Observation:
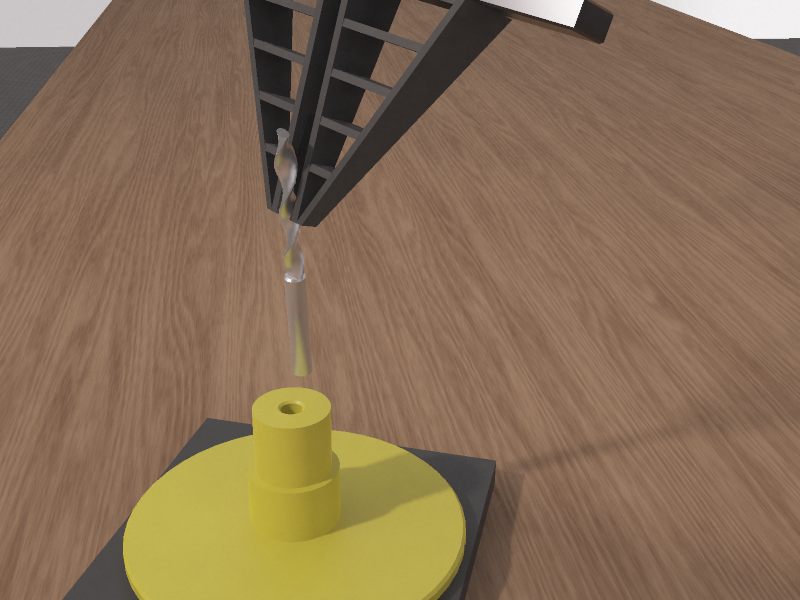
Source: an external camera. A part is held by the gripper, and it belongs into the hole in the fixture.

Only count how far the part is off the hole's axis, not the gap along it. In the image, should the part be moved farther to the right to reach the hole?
No
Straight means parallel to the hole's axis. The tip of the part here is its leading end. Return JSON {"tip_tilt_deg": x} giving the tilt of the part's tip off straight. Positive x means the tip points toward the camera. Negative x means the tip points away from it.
{"tip_tilt_deg": -11}
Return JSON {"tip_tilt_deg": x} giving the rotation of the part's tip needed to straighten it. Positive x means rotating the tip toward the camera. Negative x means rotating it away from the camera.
{"tip_tilt_deg": 11}
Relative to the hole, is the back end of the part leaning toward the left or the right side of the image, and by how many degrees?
Toward the left side, 2 degrees
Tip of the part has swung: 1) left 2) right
2
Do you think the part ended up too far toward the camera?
No
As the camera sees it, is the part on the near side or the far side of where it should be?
the far side
